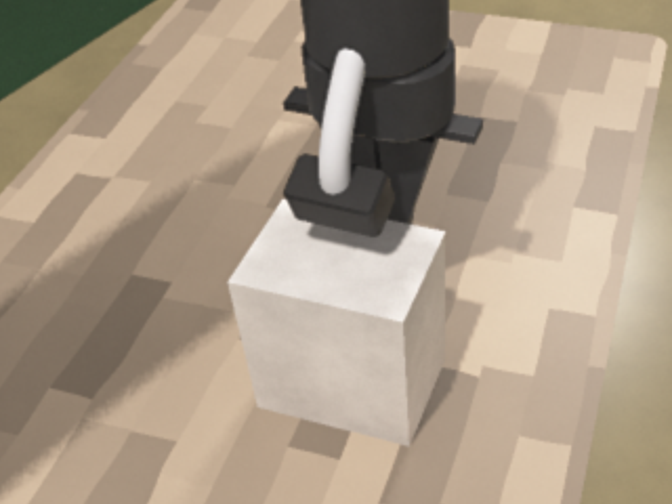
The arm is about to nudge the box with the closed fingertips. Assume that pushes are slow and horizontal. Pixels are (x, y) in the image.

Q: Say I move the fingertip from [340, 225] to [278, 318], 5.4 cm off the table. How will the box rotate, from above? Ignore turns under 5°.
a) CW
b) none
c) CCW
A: c
